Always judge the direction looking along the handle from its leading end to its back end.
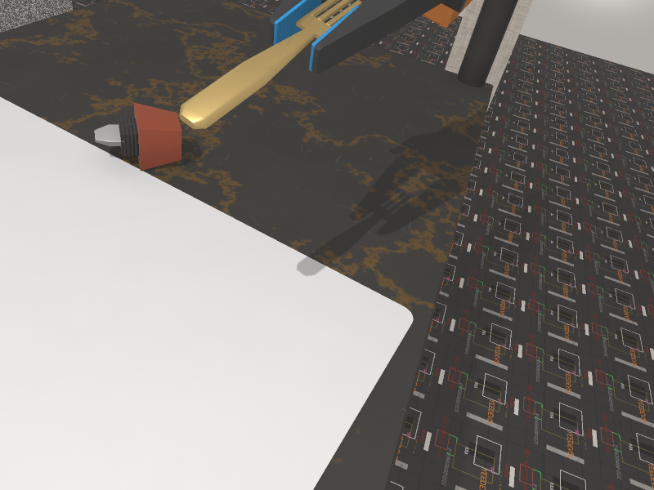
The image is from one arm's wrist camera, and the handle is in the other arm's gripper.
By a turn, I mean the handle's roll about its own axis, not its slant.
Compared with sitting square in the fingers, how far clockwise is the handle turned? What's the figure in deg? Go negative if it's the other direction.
-0.8
